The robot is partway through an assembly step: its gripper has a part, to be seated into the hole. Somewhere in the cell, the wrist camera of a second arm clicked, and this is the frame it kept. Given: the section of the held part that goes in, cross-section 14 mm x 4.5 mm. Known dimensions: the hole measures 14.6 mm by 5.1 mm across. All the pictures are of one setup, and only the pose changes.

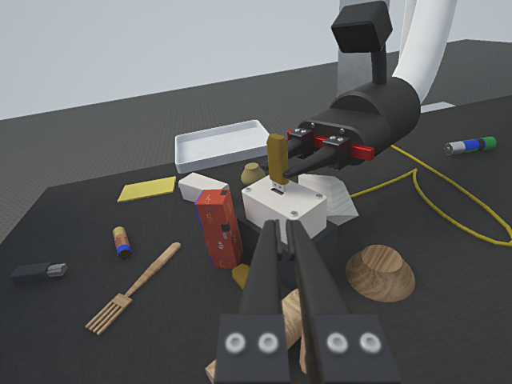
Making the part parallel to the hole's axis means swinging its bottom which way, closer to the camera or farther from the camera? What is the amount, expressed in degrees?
closer, 2°
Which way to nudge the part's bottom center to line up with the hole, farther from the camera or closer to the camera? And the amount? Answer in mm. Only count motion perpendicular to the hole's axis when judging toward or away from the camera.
closer, 1.0 mm
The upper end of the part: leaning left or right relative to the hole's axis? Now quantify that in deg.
right, 1°
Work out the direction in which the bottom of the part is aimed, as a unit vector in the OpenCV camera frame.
[0.10, 0.82, 0.56]
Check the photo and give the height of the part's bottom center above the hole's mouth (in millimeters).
1.5 mm

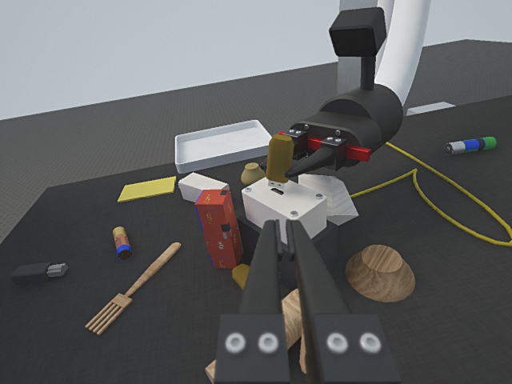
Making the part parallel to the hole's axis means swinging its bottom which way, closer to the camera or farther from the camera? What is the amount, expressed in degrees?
closer, 11°
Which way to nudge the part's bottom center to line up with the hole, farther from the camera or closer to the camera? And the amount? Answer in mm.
farther, 1.4 mm
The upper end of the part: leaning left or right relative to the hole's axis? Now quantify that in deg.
right, 10°
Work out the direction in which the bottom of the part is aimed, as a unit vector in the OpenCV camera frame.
[-0.04, 0.72, 0.69]
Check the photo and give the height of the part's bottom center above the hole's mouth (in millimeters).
6.0 mm
